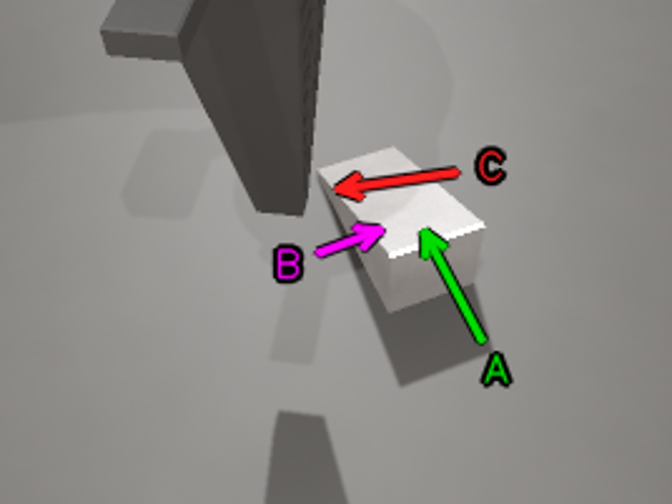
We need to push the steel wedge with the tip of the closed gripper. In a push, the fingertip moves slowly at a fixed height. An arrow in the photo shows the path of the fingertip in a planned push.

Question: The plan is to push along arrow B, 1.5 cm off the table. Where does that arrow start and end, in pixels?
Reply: From [319, 252] to [379, 230]

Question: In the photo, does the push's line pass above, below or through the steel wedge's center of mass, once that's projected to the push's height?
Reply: Through it

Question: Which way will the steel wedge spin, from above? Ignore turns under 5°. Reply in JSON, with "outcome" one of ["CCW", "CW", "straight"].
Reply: {"outcome": "straight"}
